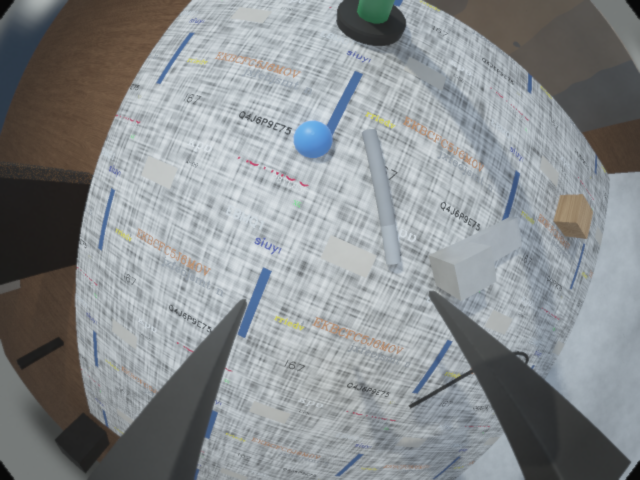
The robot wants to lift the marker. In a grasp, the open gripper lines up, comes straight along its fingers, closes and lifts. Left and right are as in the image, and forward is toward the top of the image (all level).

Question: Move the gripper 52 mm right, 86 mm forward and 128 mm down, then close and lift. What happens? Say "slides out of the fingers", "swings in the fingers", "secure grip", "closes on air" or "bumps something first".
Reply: secure grip

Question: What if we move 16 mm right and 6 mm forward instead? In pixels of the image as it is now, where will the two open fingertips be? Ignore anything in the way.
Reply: (277, 291) and (455, 280)

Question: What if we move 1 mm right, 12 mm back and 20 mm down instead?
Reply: (259, 308) and (414, 301)
